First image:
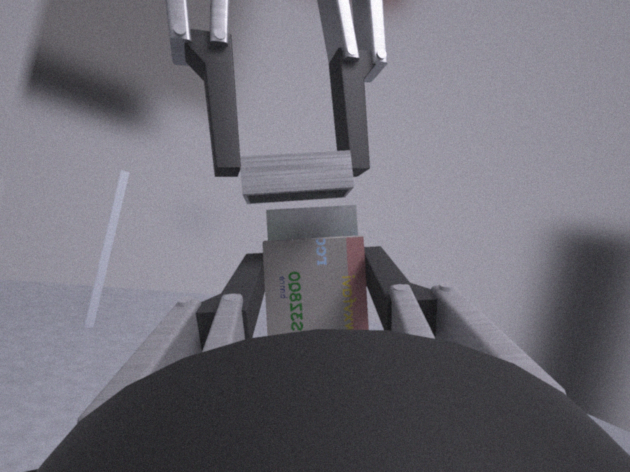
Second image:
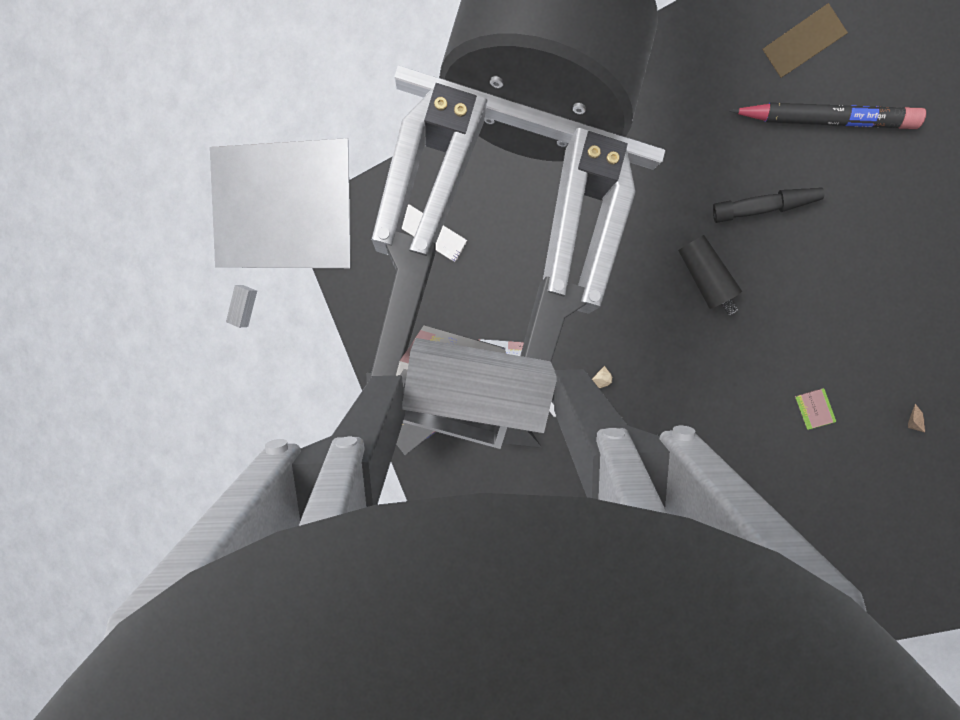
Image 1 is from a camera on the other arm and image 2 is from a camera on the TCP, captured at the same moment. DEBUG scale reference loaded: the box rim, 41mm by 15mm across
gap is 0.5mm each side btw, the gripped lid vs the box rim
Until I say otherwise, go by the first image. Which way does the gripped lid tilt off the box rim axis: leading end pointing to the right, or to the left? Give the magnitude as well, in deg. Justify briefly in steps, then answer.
Leading end at [297, 196]
10 mm back along its center line: [296, 173]
If it were straight, that would be at [296, 173]
The difference has a component of 0.7 px to the left
At about 2.33 px/mm, that's 0.7 / 2.33 = 0.3 mm
Its tail end leans asin(0.3 / 10) = 2° that way, so its leading end points to the right
Final answer: right, 2°
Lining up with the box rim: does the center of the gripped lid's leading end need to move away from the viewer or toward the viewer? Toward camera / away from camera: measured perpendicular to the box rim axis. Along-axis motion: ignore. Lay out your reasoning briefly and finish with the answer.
The first image: leading end at [297, 196], box rim at [311, 208]
The second image: leading end at [478, 376], box rim at [450, 413]
Let g be the gap along the axis, d the offset away from the first image's camera, and s the offset to the right in the first image
s ≈ -5.7 mm
In the first image it looks 5.5 mm out along the axis: 1.0 g - 0.09 d = 5.5
In the second image it looks -13.8 mm out along the axis: 0.31 g + 0.95 d - 0.1 s = -13.8
Solving: g = 4.0 mm, d = -16.4 mm
Final answer: away
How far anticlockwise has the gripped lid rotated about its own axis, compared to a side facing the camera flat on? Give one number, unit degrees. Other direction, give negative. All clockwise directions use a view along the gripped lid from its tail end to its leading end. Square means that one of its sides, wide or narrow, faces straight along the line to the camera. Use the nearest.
+4
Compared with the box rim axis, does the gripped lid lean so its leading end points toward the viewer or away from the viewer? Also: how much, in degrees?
toward, 5°
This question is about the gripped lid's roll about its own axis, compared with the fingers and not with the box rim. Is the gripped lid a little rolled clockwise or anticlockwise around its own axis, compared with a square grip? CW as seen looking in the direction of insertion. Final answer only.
clockwise
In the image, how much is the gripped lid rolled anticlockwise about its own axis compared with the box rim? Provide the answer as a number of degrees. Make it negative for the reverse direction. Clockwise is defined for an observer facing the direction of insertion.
+6
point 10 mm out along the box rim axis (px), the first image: [310, 187]
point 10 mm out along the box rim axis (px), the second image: [448, 423]
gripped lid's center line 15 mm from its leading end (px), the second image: [478, 392]
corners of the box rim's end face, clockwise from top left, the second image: [398, 377], [512, 409], [500, 449], [387, 418]
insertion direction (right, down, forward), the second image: [-0.01, -0.21, 0.98]
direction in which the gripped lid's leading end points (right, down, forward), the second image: [-0.01, -0.30, 0.95]
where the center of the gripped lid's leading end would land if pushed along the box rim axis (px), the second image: [478, 373]
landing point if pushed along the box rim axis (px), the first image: [298, 205]
